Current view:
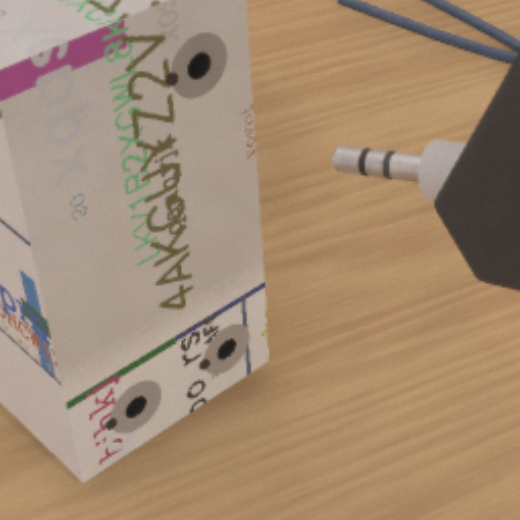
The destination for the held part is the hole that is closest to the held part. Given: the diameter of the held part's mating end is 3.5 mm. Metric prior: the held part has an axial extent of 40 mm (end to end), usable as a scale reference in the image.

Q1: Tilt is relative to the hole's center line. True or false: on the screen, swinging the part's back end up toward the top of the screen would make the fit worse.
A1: True
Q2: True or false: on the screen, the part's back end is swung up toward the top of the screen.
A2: True
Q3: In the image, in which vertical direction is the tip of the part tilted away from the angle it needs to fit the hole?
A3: Down
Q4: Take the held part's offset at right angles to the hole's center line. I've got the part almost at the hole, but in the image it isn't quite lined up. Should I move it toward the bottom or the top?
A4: top
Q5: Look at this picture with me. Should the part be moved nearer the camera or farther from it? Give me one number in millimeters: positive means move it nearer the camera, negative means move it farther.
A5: +1 mm
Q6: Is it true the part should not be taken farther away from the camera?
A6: Yes
